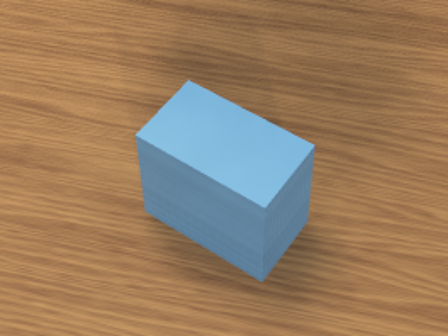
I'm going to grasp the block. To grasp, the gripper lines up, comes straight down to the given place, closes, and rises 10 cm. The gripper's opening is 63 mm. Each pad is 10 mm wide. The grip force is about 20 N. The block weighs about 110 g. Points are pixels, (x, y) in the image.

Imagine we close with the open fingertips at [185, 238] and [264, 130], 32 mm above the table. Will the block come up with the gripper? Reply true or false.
true
